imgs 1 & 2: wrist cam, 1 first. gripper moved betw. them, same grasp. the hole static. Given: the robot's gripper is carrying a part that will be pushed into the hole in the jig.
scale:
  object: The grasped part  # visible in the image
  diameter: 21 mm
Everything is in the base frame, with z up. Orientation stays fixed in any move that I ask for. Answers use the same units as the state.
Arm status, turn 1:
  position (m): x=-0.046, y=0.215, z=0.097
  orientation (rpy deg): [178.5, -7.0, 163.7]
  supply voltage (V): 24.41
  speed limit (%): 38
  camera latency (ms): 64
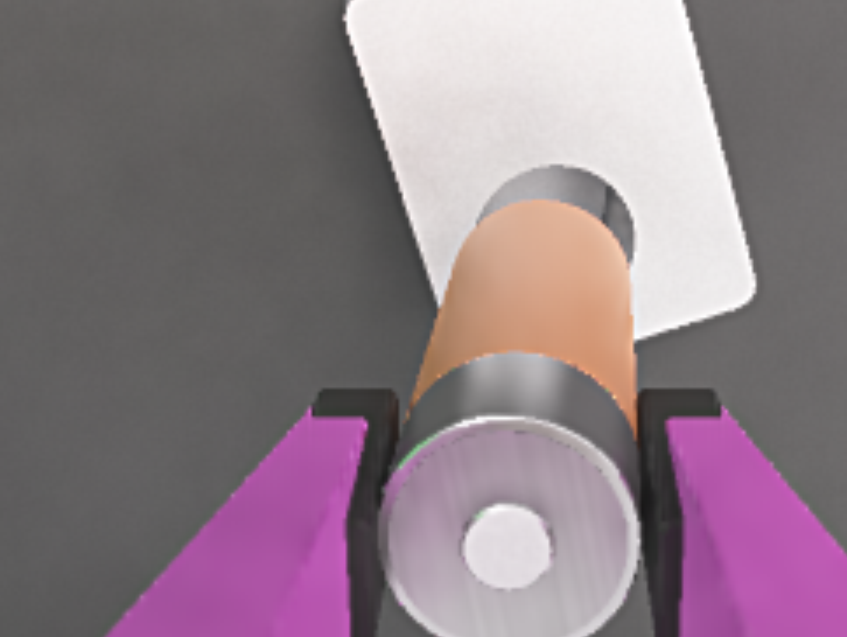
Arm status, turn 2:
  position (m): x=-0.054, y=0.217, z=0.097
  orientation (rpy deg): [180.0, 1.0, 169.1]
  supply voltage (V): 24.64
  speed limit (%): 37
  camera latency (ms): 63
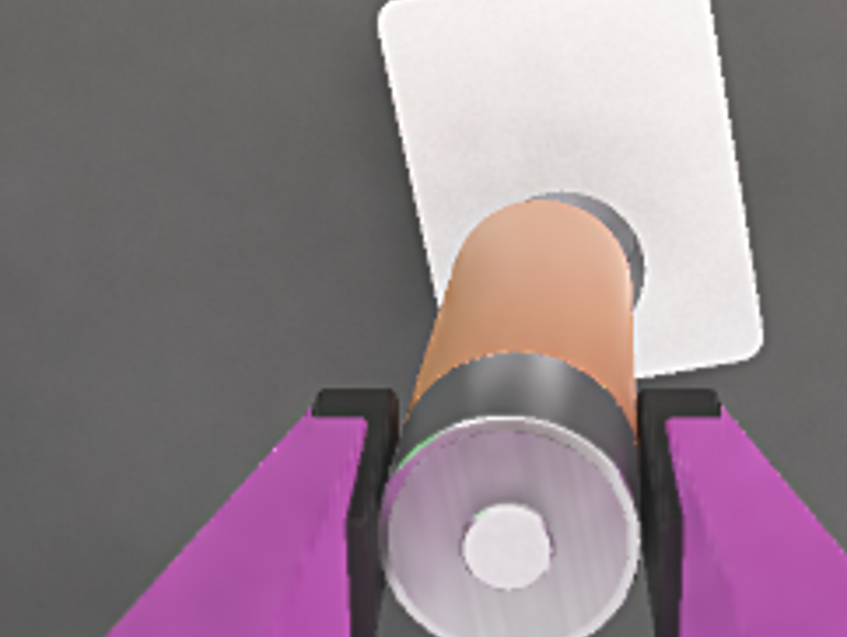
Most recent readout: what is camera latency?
63 ms
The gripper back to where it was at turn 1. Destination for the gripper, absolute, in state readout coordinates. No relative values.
x=-0.046, y=0.215, z=0.097
